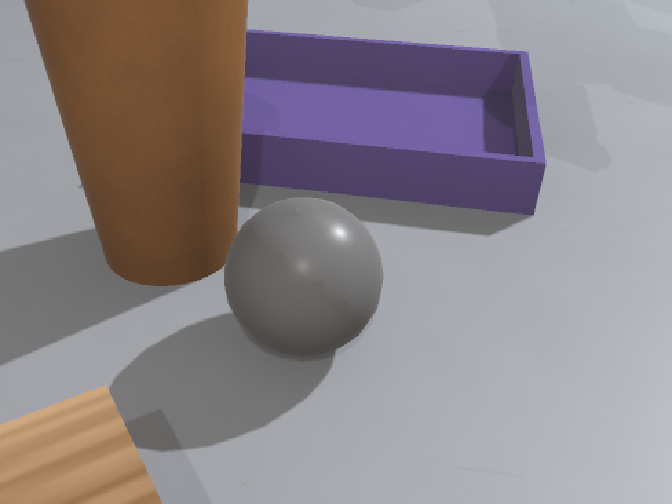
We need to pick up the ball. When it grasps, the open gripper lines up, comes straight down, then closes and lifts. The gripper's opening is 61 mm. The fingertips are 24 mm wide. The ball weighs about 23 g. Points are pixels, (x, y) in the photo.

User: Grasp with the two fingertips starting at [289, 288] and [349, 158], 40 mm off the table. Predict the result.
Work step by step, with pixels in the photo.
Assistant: Way in: clear.
The fingers overlap it by 2 mm from their tips.
They meet a corner or a slope.
That's too steep for friction to hold.
Answer: It slips out of the fingers as they lift.
